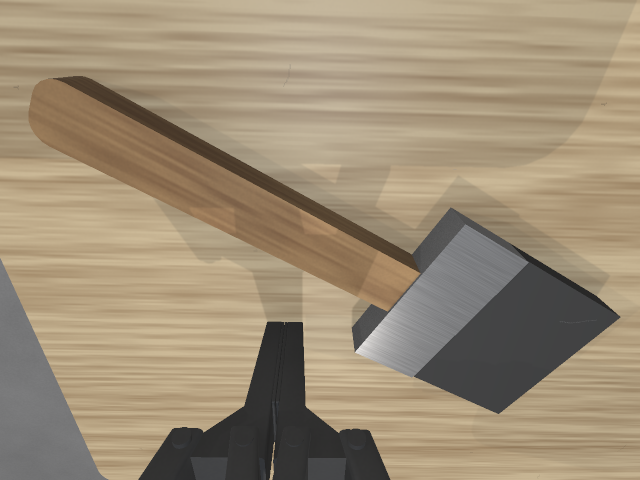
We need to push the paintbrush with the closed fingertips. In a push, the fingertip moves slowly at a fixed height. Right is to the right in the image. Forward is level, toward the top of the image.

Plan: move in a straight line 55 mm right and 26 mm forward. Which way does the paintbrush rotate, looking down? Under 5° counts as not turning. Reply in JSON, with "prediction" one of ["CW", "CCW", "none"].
{"prediction": "none"}

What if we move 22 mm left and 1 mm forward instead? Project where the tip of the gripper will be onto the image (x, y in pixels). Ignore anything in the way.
(224, 339)
